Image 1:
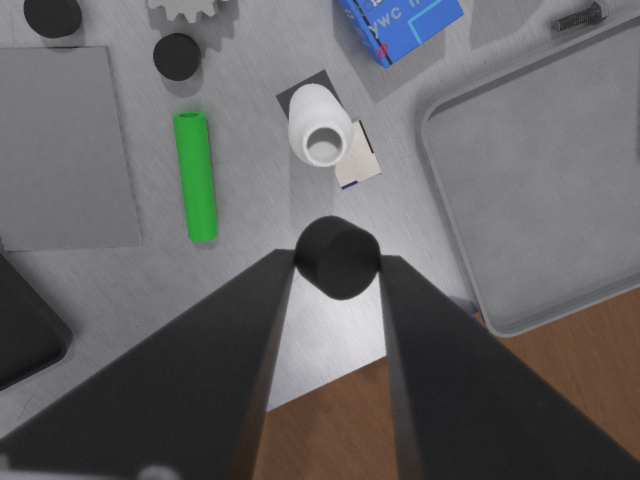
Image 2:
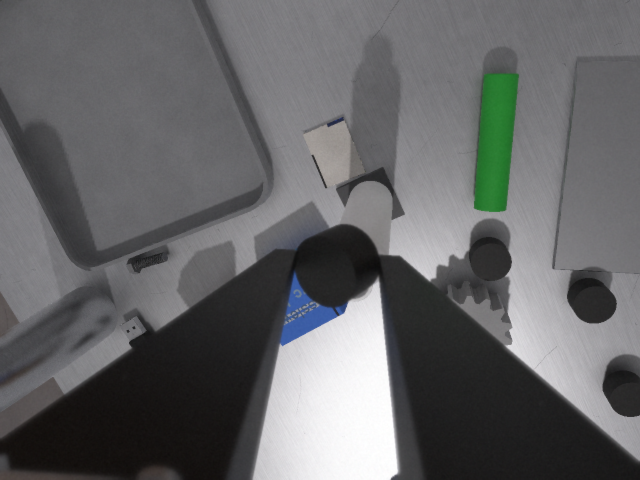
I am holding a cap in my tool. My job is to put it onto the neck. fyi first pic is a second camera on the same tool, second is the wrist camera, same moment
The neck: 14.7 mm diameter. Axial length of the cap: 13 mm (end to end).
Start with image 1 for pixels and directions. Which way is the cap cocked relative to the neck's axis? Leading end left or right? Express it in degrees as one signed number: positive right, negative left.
-27
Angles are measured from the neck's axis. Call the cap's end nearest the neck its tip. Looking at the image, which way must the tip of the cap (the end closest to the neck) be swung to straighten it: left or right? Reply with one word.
right
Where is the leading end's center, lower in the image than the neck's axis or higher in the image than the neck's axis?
lower
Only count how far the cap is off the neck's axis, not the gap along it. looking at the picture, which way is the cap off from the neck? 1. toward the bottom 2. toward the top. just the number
1
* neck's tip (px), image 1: [324, 145]
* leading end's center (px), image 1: [325, 249]
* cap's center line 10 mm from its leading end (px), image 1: [343, 261]
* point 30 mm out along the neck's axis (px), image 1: [330, 165]
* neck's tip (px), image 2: [352, 284]
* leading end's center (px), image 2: [349, 257]
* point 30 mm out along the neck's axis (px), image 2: [343, 325]
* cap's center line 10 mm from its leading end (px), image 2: [330, 268]
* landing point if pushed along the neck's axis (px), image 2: [359, 221]
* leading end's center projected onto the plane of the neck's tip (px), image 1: [319, 214]
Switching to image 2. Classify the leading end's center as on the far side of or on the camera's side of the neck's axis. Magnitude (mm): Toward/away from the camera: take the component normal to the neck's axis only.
23.9 mm to the camera's side
